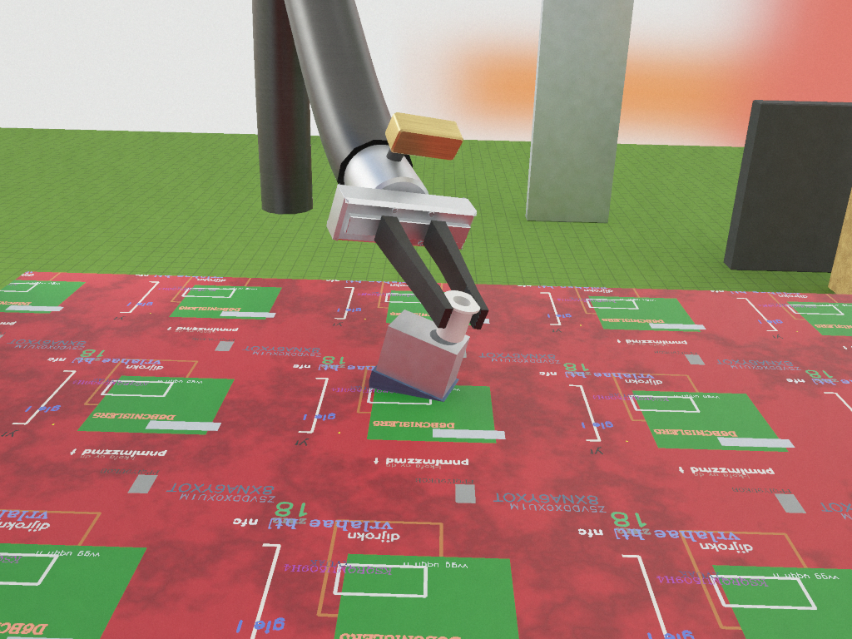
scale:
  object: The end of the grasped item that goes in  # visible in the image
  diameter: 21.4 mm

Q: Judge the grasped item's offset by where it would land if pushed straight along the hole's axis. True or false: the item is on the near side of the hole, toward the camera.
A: True

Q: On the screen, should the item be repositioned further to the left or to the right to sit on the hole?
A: It should be repositioned further to the left.

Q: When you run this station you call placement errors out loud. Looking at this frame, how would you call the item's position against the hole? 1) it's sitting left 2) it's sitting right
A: 2
